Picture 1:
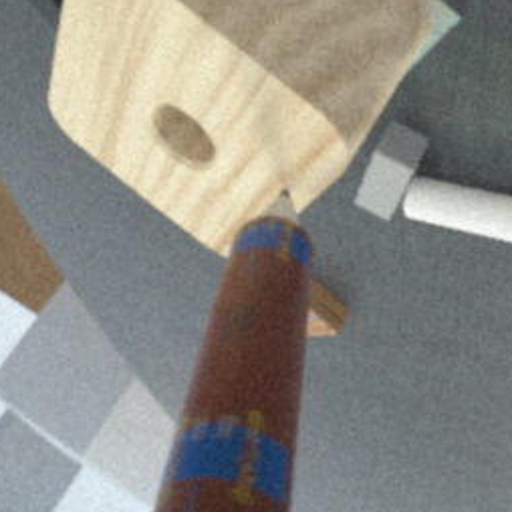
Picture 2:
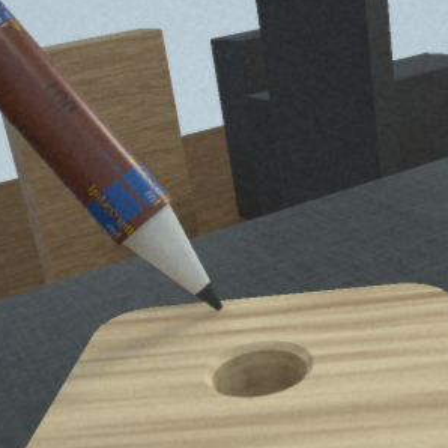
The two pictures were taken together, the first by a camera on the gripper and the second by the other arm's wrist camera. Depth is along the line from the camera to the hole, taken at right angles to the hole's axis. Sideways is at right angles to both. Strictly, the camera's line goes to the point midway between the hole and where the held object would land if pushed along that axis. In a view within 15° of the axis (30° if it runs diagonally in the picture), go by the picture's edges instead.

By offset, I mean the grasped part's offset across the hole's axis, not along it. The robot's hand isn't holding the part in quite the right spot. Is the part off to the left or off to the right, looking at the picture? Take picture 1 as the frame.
It's off to the right.
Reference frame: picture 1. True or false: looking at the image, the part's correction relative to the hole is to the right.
False
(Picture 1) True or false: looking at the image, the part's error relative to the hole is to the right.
True
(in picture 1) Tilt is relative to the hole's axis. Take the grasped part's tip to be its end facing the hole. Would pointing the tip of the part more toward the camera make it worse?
No
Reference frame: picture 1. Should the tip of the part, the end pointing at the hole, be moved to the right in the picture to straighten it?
Yes
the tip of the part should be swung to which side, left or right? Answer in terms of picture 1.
right
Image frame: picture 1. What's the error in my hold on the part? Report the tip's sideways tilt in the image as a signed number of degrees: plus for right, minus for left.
-7°
